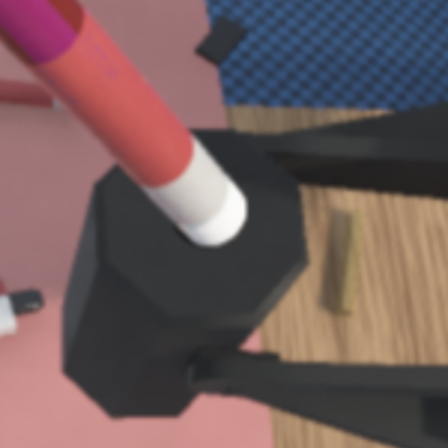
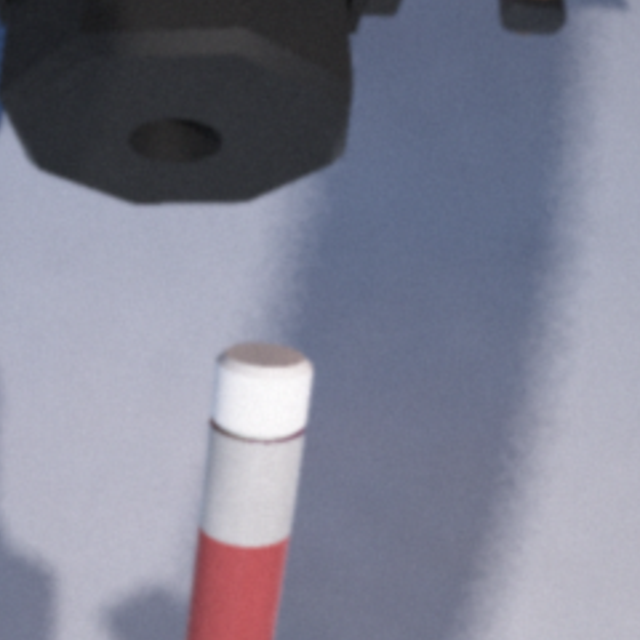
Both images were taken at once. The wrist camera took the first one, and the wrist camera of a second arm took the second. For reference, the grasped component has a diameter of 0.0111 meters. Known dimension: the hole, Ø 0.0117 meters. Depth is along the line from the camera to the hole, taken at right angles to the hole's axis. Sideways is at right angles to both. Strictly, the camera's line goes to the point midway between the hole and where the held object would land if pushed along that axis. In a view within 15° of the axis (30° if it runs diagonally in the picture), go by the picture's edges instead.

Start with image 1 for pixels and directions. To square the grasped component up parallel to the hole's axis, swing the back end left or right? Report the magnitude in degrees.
Right, 32 degrees
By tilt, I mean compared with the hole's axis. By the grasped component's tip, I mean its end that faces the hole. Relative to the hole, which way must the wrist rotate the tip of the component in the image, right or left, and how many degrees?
Left, 32 degrees
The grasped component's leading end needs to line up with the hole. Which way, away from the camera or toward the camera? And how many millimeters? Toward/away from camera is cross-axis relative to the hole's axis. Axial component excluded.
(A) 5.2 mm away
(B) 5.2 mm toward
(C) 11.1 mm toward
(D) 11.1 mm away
D
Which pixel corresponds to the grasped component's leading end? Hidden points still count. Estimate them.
x=216, y=217
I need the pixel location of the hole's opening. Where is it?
x=202, y=218
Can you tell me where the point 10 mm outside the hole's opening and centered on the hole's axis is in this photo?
x=212, y=198
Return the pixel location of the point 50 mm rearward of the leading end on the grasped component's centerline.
x=74, y=59
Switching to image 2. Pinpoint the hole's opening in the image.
x=175, y=141
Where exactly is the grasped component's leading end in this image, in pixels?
x=265, y=355
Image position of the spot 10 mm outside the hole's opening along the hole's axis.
x=173, y=216
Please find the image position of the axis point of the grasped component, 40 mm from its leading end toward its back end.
x=228, y=638
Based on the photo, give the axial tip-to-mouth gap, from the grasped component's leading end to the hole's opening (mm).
26.2 mm
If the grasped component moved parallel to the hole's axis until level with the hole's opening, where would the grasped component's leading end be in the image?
x=262, y=153
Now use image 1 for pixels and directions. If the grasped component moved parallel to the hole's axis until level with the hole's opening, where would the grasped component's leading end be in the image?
x=187, y=270
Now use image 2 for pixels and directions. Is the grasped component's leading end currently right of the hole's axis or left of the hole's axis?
Right
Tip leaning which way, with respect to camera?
Toward the camera.
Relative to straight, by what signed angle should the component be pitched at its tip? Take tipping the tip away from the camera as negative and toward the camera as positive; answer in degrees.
-34°
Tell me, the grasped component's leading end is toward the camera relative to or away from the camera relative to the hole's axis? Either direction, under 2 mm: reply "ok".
Away
